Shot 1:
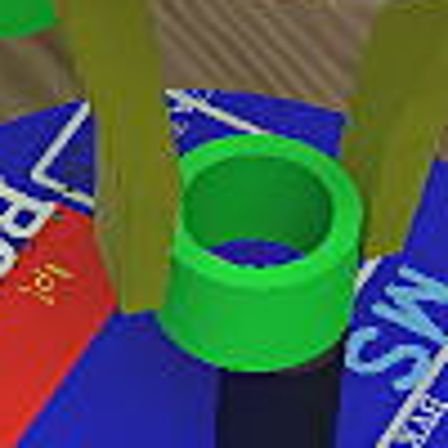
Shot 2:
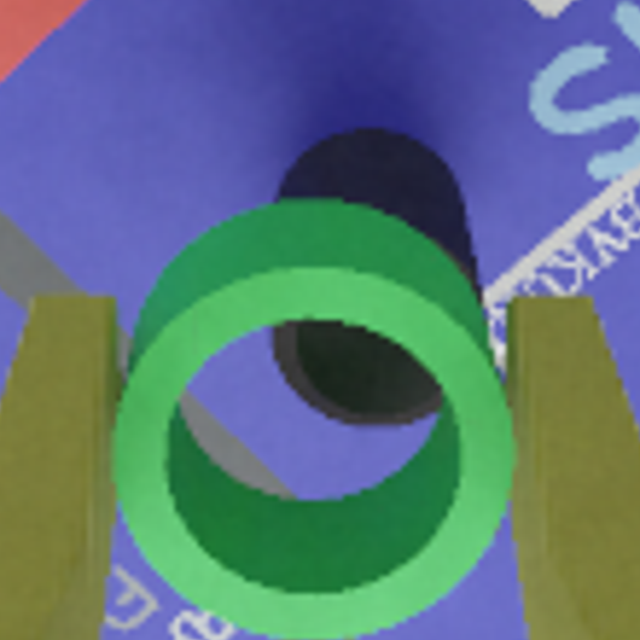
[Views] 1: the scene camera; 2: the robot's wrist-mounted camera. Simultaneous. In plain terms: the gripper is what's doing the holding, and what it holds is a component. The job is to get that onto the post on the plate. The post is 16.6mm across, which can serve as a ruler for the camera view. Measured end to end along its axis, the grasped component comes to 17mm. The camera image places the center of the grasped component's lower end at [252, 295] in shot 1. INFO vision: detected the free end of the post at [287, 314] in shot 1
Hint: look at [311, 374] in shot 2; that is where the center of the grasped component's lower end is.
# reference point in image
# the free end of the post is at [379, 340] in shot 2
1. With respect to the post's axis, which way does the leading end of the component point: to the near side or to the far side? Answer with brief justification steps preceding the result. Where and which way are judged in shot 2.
If it were straight, the component would be seen about 24° from end-on
It's seen about 20° from end-on
Its rear end leans 24 - 20 = 4° to the near side, so its leading end points to the far side
Answer: Far side
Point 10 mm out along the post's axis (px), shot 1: [292, 267]
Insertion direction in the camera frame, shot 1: [0.01, 0.57, 0.82]
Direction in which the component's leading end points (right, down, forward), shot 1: [0.02, 0.62, 0.78]
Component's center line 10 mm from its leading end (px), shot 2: [312, 424]
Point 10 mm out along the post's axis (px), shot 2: [384, 394]
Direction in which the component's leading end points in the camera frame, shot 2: [0.00, -0.35, 0.94]
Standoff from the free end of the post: 6.1 mm
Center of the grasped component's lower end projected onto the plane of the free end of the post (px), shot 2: [310, 342]
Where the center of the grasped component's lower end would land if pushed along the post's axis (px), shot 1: [250, 323]
